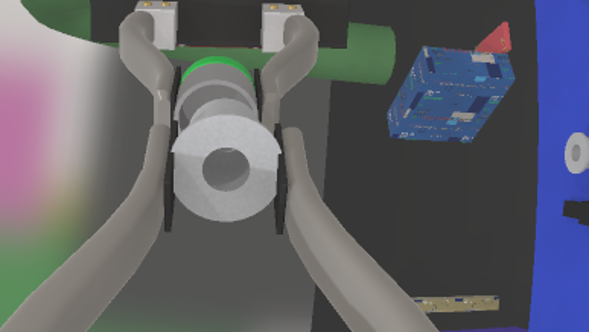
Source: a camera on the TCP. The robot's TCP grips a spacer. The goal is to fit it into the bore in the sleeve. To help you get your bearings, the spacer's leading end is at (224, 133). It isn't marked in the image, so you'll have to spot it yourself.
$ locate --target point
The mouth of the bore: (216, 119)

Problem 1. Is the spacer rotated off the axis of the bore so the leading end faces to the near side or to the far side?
far side
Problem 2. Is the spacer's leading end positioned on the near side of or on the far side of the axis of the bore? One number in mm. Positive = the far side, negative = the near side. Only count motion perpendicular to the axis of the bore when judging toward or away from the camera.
-1.1
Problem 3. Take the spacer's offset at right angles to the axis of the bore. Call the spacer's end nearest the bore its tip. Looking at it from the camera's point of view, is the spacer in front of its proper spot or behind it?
front
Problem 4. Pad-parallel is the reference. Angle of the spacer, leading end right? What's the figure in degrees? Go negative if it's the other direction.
-1
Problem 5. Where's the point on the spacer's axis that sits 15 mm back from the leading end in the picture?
(225, 151)
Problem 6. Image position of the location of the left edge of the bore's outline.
(178, 118)
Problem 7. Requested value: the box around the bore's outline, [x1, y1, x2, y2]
[178, 84, 253, 153]
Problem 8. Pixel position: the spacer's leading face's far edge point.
(223, 167)
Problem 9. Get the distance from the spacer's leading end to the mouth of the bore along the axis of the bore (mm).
12.1
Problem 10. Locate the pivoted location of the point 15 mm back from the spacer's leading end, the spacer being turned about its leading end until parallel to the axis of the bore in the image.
(224, 158)
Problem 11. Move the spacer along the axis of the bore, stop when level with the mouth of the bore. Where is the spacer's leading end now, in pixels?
(224, 116)
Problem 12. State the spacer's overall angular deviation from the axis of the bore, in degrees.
6
